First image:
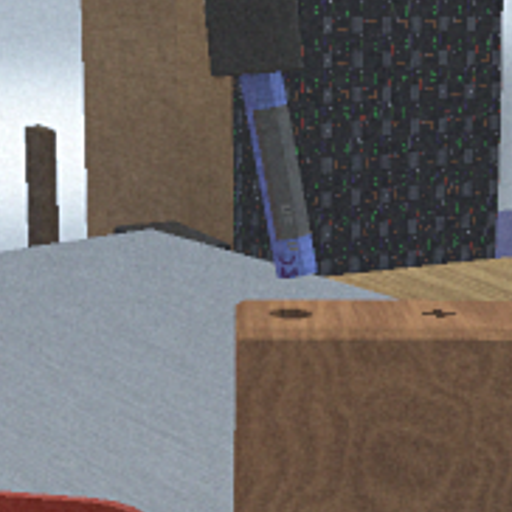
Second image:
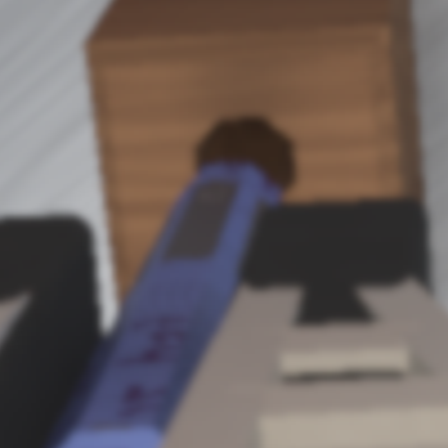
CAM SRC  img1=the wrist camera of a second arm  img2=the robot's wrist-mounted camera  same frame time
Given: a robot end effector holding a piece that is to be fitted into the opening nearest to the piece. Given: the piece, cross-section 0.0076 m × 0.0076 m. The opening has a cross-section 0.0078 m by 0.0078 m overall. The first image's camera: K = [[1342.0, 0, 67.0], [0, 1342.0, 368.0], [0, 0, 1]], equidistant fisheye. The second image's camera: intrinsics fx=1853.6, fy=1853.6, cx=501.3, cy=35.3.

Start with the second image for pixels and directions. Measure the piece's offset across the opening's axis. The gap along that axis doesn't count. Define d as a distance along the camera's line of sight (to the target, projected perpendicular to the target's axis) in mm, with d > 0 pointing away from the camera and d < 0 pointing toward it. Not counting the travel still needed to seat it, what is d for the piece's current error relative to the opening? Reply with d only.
1.0

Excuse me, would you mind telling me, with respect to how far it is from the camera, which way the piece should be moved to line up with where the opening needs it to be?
Nearer the camera

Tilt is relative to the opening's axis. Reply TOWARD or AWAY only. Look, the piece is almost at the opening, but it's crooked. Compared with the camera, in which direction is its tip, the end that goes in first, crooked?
AWAY

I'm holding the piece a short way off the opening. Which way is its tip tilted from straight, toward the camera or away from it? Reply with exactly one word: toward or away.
away
